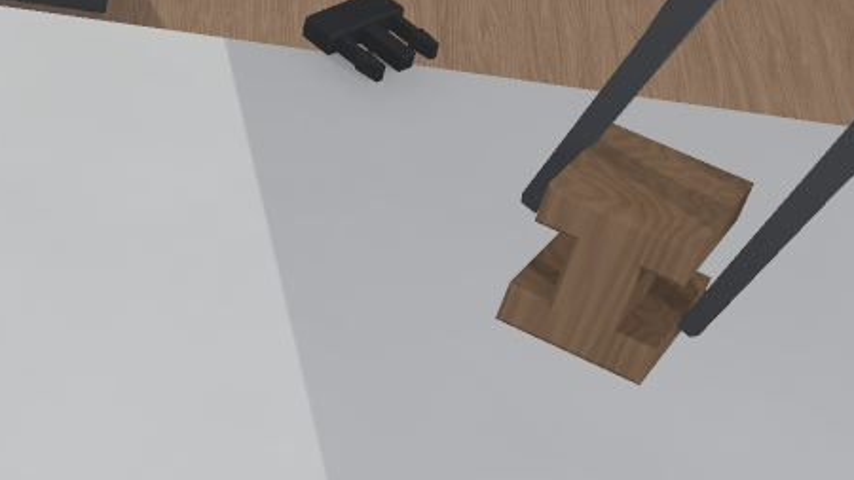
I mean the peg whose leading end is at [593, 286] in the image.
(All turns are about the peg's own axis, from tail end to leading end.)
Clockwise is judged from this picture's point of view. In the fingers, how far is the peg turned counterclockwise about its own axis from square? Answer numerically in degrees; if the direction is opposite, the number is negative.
16

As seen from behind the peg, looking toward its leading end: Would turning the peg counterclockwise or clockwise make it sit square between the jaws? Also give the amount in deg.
Counterclockwise, 16 deg

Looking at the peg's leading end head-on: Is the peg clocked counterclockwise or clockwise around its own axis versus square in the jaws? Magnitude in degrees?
Counterclockwise, 16 deg

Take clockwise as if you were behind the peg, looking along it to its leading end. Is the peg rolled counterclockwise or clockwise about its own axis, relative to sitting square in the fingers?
Clockwise
